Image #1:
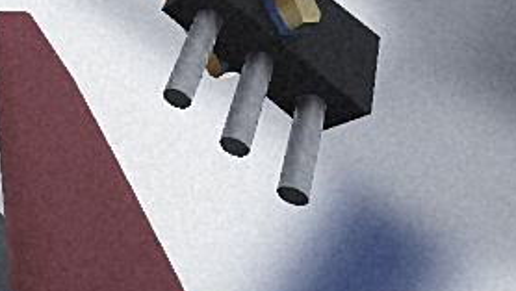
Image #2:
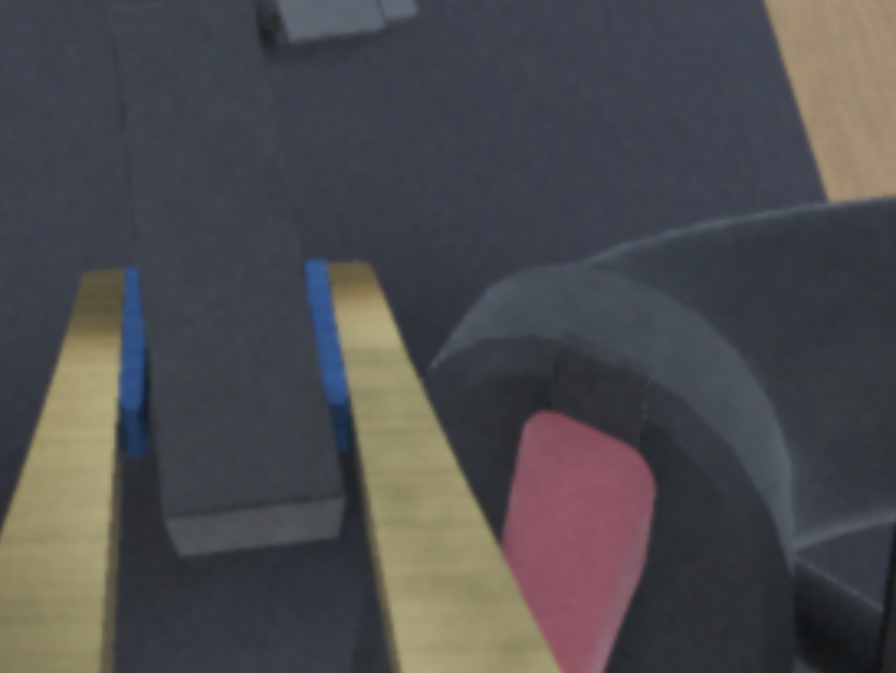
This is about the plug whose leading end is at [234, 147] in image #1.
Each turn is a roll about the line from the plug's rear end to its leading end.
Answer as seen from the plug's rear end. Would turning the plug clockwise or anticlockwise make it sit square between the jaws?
clockwise

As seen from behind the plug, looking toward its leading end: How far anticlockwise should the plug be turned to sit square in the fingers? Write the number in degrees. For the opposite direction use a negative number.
-5

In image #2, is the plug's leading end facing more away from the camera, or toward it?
away
